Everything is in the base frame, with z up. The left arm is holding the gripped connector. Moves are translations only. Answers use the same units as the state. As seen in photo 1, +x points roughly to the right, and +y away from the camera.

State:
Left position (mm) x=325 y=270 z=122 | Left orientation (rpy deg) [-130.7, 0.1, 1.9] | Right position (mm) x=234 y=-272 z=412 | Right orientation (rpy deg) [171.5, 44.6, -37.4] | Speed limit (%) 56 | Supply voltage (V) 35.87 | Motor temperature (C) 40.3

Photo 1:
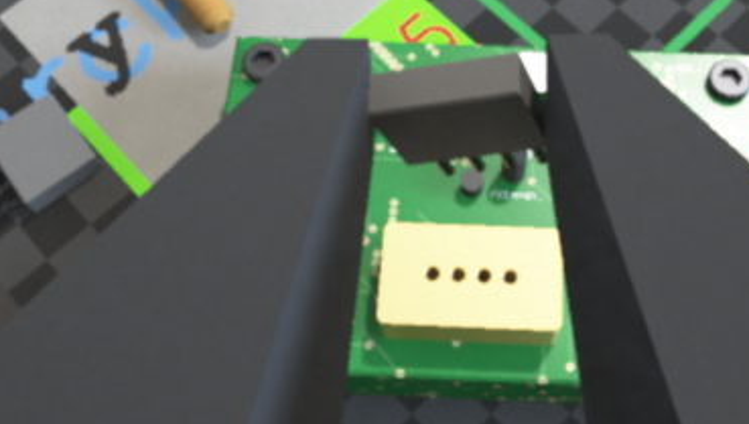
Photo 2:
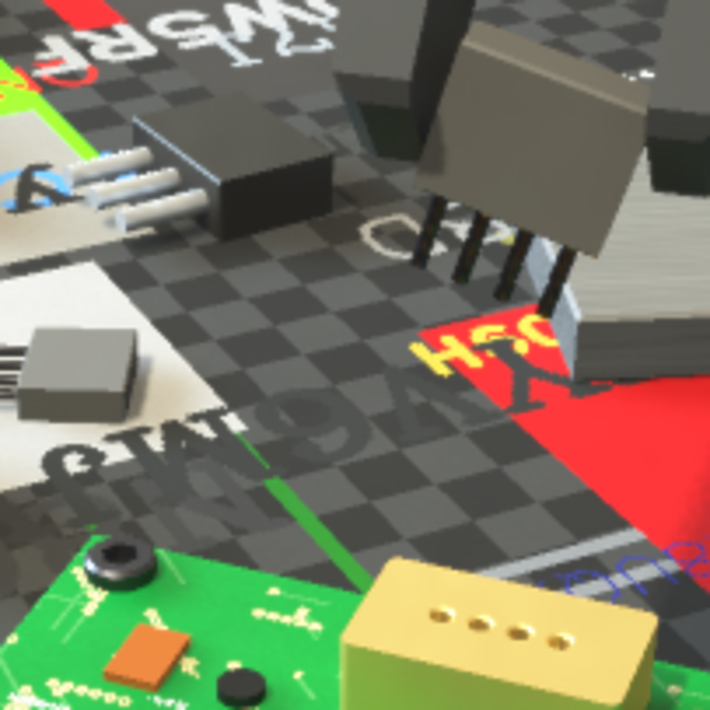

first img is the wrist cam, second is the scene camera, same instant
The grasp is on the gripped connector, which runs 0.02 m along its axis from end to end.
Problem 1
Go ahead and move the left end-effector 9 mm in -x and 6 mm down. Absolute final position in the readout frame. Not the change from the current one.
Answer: x=316 y=270 z=116
